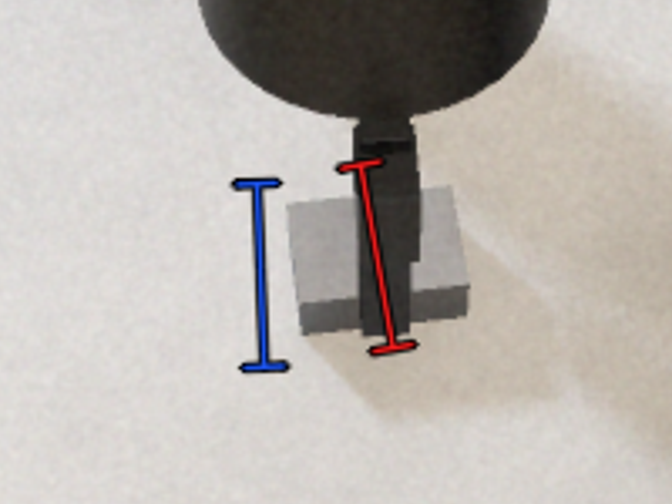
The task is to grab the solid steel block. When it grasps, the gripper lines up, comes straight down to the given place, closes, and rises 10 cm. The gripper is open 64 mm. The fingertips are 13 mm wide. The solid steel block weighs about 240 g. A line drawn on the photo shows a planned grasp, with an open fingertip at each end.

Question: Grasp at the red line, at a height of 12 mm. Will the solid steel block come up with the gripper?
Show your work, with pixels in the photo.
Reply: Open fingertips: (360, 165) and (393, 348)
Way in: clear.
The fingers overlap it by 6 mm from their tips.
Width at the pads: 34 mm
Once gripped, the pads press on it head-on.
Weight: about 240 g
Center of mass: (376, 260), 0 mm horizontally from the middle of where it's gripped
The pads can hold that.
Answer: Yes
